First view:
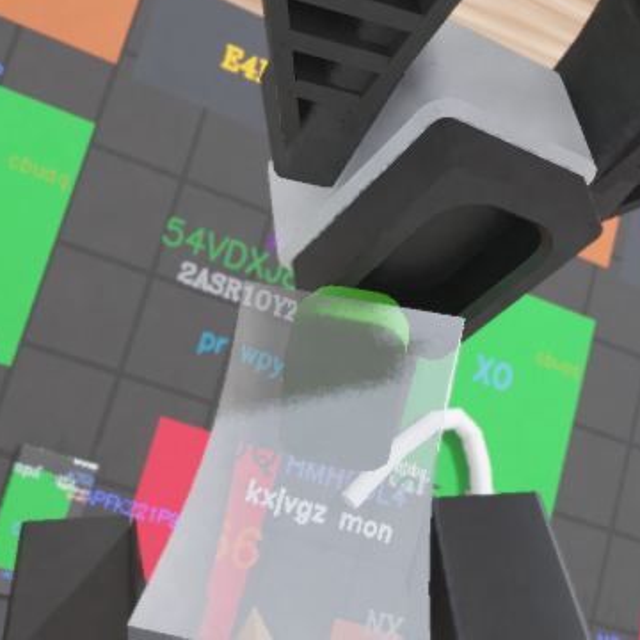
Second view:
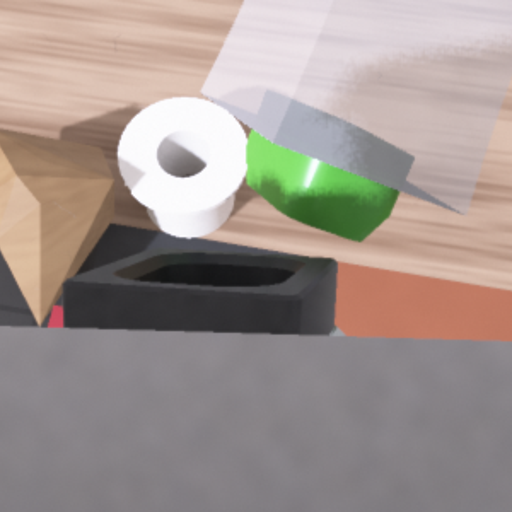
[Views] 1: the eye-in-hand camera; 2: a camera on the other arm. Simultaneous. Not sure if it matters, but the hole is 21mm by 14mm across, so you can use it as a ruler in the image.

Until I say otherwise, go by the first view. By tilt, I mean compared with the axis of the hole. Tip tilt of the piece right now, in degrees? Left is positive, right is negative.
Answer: -13°

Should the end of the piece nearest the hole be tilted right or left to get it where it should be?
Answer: left

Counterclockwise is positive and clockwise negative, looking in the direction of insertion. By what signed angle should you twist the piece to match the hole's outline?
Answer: -32°

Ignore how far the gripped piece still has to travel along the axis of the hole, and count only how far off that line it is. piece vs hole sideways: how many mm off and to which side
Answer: 11 mm, left

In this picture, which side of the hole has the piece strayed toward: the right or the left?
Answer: It has strayed toward the left.

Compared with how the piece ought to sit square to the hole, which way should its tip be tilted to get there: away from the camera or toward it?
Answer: Toward it

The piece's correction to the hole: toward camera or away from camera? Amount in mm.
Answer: Toward camera, 1 mm.
